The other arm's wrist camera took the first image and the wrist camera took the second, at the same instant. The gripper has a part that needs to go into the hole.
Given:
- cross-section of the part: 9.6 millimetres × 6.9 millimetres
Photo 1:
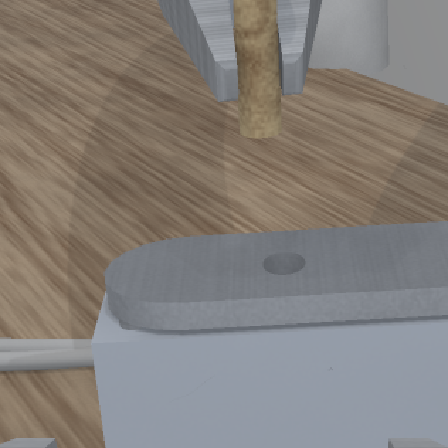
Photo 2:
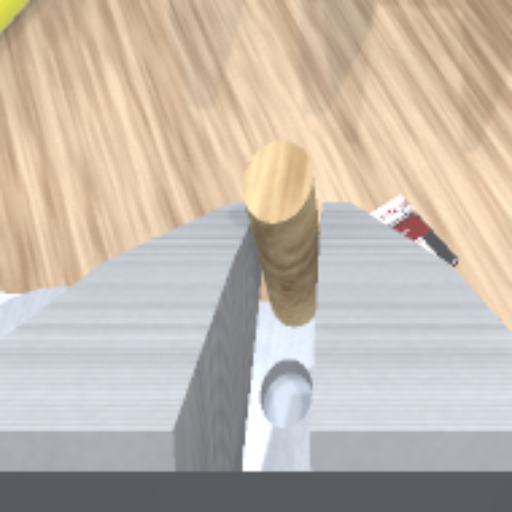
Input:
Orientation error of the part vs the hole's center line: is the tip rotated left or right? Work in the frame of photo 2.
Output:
right
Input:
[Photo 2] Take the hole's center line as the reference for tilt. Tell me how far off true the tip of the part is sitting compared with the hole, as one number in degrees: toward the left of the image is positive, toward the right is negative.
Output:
-2°
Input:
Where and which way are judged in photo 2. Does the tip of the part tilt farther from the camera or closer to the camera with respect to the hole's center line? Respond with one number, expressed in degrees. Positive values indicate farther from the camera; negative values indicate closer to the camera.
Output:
4
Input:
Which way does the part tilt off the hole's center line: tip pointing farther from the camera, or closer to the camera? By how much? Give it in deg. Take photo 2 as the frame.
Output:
4° farther
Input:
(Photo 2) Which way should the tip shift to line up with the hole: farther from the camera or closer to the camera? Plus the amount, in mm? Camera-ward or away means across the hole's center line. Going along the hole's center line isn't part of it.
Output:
2.6 mm closer
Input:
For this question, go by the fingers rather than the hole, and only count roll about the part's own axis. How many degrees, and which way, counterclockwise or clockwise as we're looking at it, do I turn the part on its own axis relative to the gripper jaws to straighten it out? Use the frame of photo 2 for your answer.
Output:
7 degrees counterclockwise
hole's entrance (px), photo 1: [284, 263]
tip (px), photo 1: [260, 131]
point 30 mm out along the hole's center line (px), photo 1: [273, 95]
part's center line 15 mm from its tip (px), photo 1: [256, 38]
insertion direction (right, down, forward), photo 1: [0.06, 0.91, 0.42]
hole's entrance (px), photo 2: [286, 392]
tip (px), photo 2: [297, 290]
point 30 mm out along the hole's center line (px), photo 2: [271, 293]
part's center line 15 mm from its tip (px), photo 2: [287, 233]
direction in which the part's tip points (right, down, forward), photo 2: [0.04, 0.59, 0.81]
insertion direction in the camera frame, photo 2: [0.02, 0.64, 0.77]
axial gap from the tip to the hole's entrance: 25.0 mm
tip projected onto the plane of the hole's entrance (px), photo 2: [305, 372]
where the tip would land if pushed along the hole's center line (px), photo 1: [270, 271]
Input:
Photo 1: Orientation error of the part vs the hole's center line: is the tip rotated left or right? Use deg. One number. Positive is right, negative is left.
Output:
-1
